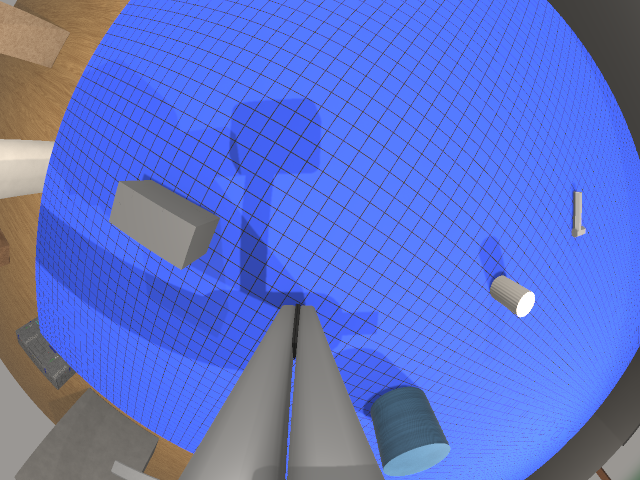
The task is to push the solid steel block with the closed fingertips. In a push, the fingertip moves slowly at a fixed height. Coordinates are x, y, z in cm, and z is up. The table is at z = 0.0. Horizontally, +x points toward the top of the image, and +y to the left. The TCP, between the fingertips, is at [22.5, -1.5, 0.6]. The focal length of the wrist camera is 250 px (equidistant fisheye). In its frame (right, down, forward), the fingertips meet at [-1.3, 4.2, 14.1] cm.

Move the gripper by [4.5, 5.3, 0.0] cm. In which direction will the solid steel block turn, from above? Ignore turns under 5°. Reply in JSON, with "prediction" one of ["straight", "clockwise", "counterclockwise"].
{"prediction": "straight"}
